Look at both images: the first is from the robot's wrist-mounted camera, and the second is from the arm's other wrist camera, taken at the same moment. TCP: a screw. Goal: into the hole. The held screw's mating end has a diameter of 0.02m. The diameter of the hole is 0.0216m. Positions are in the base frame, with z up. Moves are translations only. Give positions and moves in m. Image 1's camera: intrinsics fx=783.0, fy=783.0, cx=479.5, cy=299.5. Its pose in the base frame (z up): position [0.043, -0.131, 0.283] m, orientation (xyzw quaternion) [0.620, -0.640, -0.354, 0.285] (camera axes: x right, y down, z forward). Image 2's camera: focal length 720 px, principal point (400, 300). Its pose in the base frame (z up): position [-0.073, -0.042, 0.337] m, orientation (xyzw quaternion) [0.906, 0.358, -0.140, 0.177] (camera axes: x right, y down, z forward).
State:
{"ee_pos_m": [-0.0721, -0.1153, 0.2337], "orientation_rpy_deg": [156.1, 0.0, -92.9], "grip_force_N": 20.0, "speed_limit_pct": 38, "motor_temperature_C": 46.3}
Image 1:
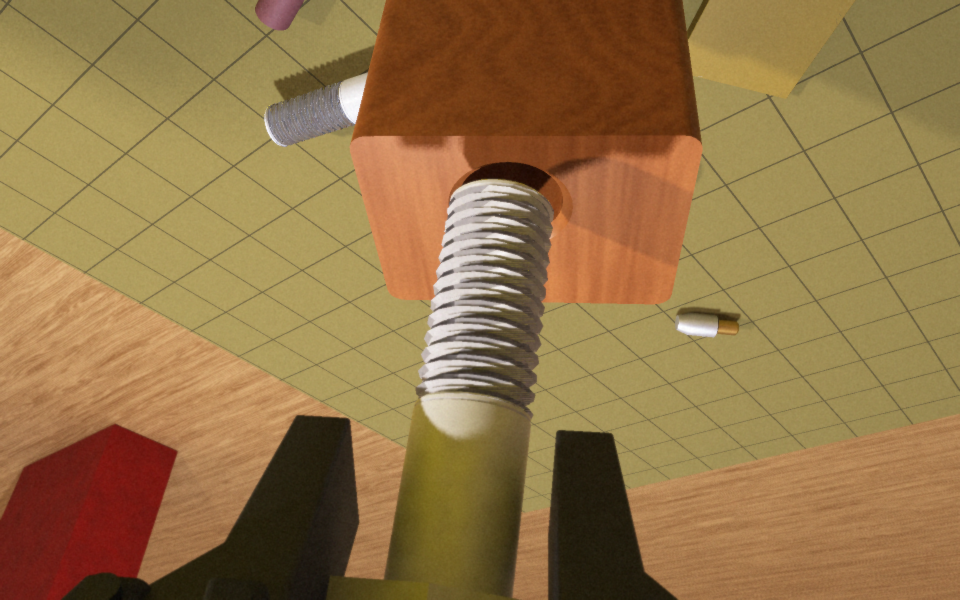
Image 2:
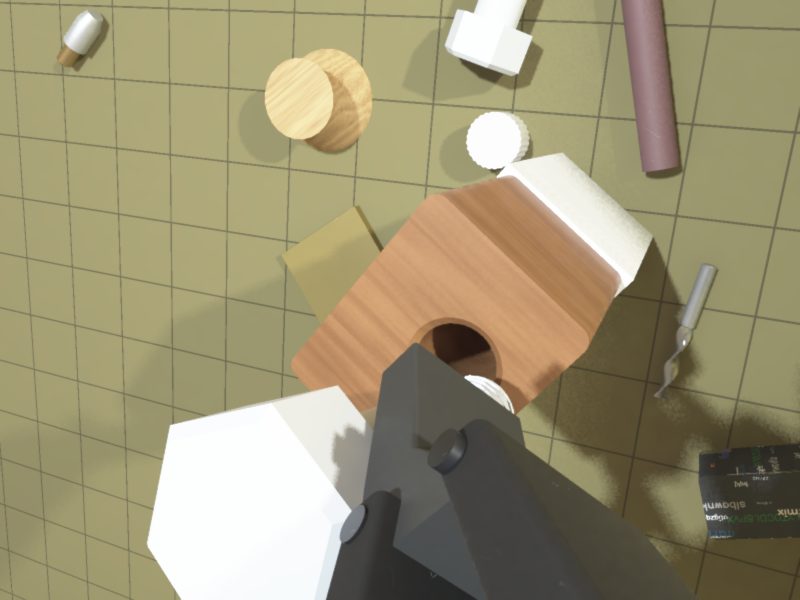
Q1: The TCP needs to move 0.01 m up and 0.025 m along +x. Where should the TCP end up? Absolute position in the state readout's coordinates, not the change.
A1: [-0.0471, -0.1153, 0.2437]

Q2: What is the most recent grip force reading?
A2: 20.0 N

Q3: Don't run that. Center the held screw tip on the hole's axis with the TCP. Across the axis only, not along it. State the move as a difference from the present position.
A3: [-0.0121, -0.0006, 0.0000]
